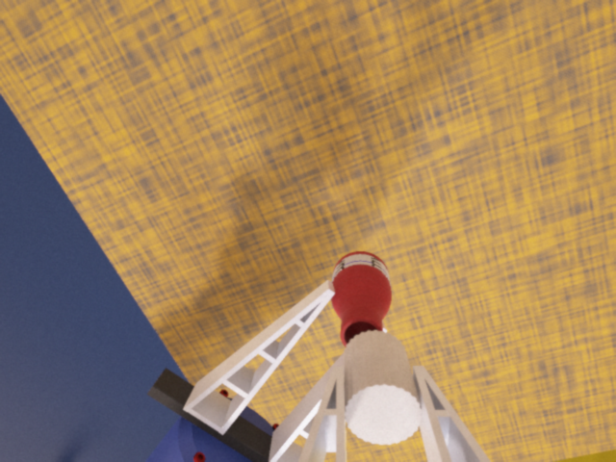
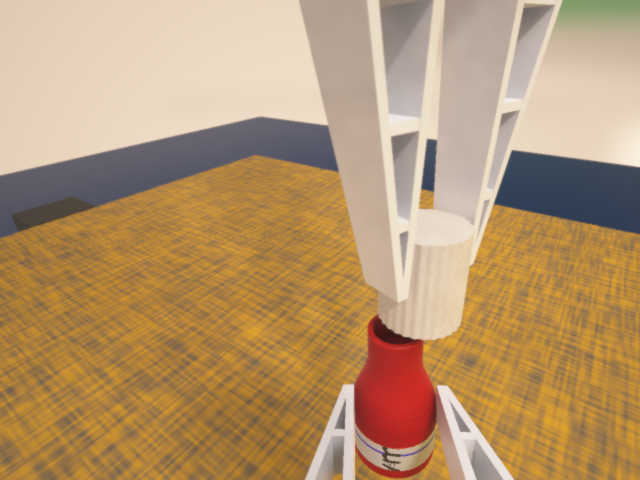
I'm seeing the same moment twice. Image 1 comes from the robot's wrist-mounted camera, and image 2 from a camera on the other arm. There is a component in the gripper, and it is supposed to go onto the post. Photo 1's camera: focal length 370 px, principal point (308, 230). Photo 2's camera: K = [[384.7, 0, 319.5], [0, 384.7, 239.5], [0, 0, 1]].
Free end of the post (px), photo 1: (361, 336)
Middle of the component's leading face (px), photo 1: (374, 356)
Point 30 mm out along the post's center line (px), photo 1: (363, 399)
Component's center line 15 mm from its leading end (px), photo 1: (379, 388)
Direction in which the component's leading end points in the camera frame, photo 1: [0.08, -0.33, 0.94]
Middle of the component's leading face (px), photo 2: (418, 312)
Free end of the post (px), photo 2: (395, 328)
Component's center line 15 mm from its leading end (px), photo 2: (422, 264)
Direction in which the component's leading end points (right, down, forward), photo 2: [0.04, 0.90, 0.44]
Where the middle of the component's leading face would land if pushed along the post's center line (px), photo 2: (417, 329)
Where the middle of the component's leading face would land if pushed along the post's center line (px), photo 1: (373, 346)

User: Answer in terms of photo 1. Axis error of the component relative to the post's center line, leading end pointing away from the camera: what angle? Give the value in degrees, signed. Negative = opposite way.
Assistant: 0

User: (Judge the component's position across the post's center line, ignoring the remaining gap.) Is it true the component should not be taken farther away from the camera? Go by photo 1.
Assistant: Yes
